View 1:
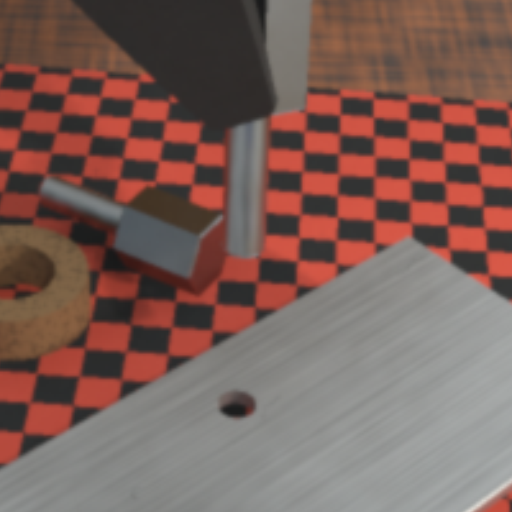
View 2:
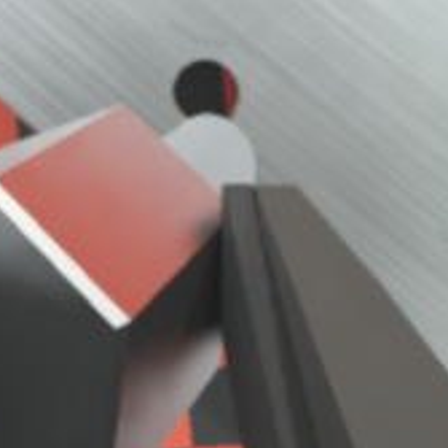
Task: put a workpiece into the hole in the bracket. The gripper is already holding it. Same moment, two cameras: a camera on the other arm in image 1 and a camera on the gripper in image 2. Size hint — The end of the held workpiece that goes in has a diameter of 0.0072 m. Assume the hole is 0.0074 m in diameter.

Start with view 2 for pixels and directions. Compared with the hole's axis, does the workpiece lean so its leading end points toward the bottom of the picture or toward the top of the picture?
up
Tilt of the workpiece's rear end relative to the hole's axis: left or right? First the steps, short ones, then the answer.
Leading end at [215, 158]
30 mm back along its center line: [73, 279]
If it were straight, that would be at [230, 264]
The difference has a component of 158.4 px left
At about 17.0 px/mm, that's 158.4 / 17.0 = 9.3 mm
Its rear end leans asin(9.3 / 30) = 18° that way, so its leading end points right
Answer: left
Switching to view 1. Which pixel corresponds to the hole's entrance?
[236, 404]
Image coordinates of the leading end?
[243, 252]
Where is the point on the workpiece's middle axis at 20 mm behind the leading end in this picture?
[247, 129]
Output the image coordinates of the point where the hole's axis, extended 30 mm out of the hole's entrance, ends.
[242, 273]
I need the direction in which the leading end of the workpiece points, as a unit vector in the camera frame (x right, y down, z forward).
[-0.05, 0.84, 0.54]
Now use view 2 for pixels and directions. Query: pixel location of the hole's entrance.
[206, 94]
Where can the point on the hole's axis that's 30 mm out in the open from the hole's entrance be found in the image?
[213, 148]
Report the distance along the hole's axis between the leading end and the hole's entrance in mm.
34.3 mm
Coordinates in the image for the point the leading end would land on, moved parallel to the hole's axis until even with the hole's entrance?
[206, 93]
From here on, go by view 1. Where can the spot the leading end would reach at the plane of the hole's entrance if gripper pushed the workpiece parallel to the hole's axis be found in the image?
[236, 404]
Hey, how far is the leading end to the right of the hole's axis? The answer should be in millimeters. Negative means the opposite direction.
0.1
